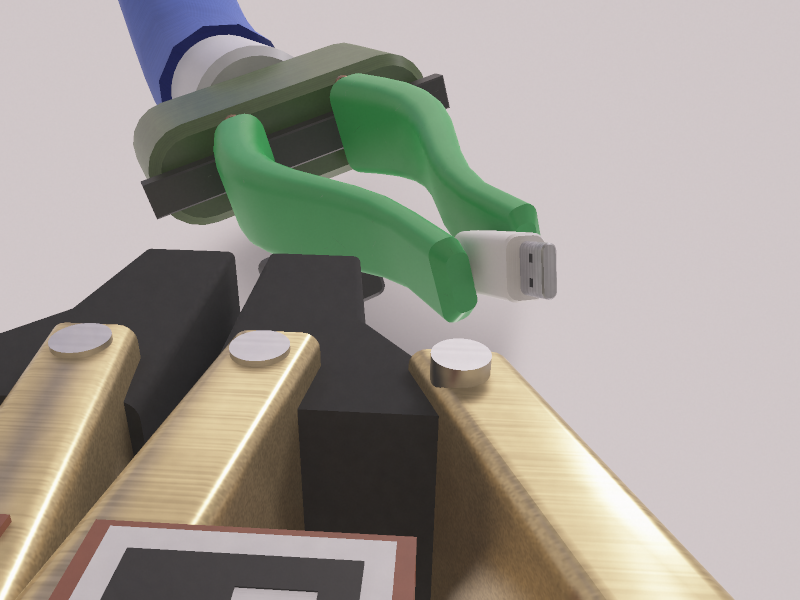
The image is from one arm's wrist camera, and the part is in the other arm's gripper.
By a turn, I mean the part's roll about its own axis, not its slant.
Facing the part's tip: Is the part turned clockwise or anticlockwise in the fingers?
Clockwise
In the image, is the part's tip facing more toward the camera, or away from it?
Toward
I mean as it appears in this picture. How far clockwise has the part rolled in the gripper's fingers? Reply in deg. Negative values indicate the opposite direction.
18
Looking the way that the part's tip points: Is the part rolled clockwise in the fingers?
No
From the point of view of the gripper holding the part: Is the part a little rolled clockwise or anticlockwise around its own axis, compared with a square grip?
Anticlockwise
